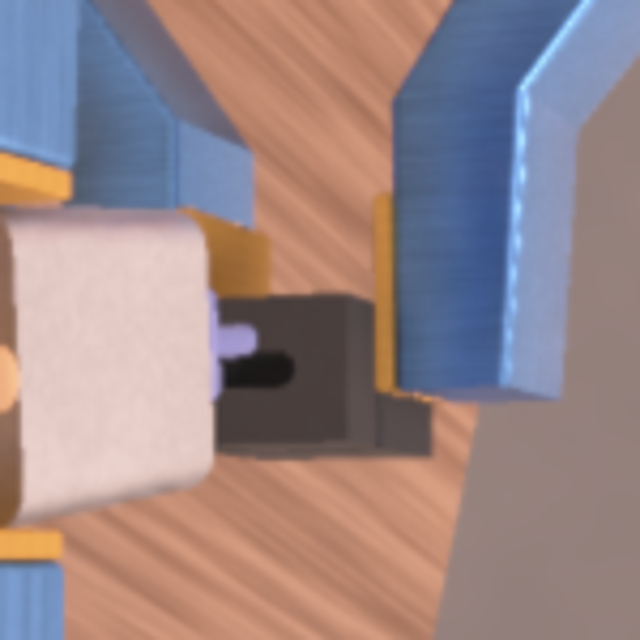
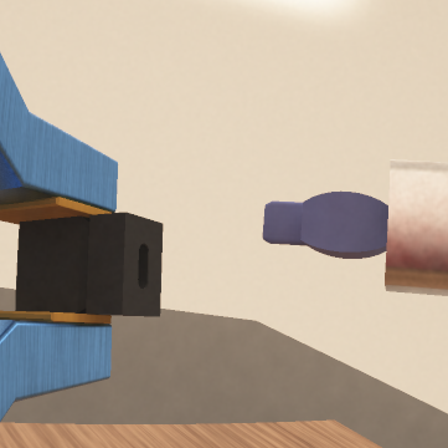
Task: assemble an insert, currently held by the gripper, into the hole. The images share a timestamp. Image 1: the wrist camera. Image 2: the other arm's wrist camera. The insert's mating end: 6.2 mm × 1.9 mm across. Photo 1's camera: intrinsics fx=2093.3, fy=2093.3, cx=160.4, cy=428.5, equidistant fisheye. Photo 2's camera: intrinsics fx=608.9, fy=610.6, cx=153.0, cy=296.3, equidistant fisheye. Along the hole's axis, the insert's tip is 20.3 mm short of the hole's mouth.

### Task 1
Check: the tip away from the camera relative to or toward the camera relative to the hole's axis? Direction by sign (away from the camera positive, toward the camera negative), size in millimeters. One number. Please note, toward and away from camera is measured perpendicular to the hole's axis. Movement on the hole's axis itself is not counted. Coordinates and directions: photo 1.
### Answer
-6
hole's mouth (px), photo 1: (250,369)
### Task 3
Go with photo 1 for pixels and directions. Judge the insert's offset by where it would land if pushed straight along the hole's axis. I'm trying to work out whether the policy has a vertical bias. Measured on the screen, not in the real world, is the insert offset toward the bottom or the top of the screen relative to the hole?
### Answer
Top
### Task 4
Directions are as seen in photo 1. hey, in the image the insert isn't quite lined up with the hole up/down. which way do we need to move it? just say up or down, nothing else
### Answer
down
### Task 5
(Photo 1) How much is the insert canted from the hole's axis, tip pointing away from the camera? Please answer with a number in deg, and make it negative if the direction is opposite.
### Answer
-2
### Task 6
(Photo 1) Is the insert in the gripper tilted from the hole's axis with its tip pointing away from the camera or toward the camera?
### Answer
toward
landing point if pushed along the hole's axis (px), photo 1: (324,367)
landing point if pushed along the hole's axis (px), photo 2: (145,228)
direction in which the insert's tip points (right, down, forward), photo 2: [-0.92, -0.08, 0.39]
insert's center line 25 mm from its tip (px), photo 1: (20,358)
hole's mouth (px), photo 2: (143,266)
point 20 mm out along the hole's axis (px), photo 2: (262,263)
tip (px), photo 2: (264,221)
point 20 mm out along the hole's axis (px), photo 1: (139,343)
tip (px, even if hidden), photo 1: (220,339)
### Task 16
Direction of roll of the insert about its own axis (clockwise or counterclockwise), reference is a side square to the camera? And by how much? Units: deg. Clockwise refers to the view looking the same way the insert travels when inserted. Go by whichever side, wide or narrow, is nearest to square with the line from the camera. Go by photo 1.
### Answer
clockwise, 3°
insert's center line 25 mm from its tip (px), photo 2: (439,232)
